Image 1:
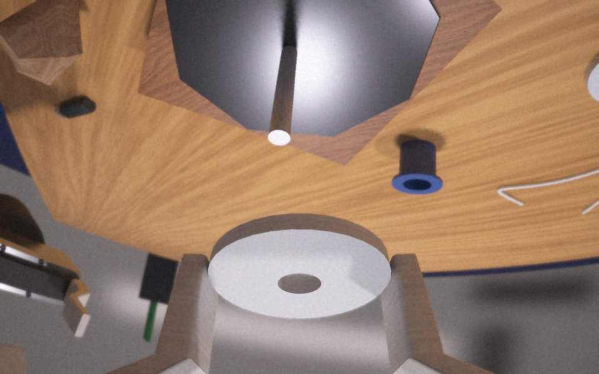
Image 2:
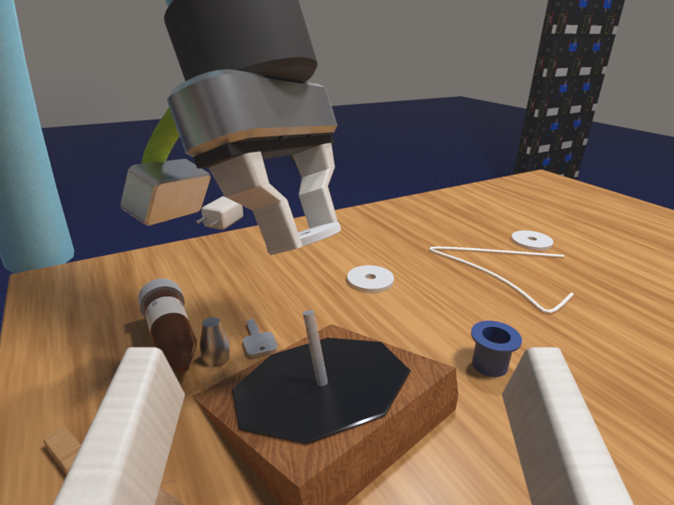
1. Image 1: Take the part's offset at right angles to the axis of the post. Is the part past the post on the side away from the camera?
Yes

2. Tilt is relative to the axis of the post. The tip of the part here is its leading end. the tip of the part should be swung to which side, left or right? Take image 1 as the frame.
right

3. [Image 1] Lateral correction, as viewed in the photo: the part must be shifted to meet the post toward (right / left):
Left

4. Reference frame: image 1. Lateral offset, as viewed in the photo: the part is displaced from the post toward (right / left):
Right

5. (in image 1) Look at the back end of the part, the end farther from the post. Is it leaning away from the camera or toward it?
Toward it

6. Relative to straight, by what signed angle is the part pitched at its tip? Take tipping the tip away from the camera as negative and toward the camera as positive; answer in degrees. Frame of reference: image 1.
-10°
